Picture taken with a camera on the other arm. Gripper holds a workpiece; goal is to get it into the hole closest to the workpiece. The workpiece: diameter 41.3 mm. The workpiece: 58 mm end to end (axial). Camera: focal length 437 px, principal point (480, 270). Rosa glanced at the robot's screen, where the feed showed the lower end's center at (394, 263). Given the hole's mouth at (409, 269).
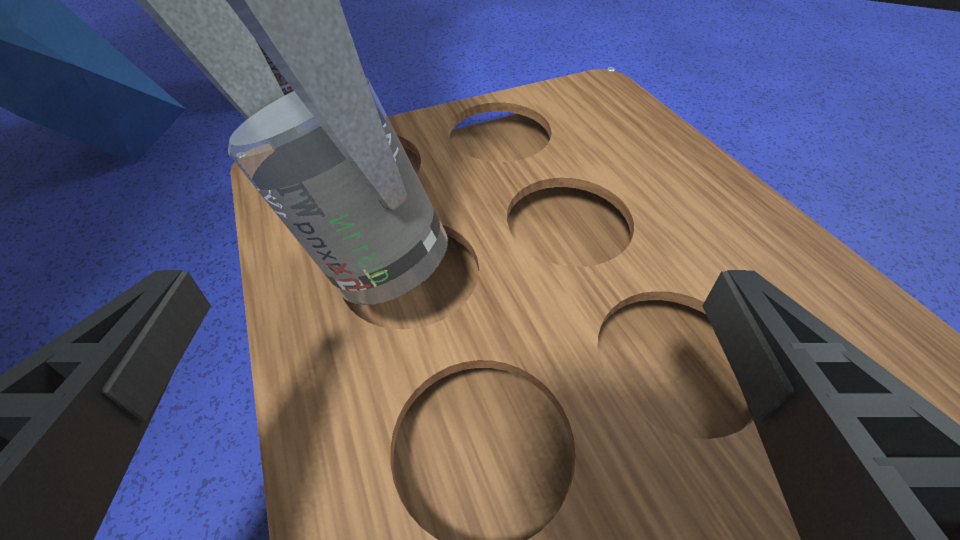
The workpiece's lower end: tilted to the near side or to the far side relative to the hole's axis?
Near side
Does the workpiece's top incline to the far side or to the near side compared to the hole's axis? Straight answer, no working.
Far side
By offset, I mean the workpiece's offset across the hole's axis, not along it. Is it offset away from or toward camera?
Toward
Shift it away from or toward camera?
Away
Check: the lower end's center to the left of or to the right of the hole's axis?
Left
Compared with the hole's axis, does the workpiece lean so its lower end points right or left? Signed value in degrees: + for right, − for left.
15.9
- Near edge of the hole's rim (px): (423, 326)
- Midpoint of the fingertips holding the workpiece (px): (352, 191)
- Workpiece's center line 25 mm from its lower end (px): (358, 206)
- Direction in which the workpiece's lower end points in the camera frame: [0.33, 0.70, 0.63]
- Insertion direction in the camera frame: [0.00, 0.63, 0.78]
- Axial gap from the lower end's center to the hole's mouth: 7.8 mm
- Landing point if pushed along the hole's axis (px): (398, 277)
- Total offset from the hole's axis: 5.2 mm
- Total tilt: 21.1 degrees
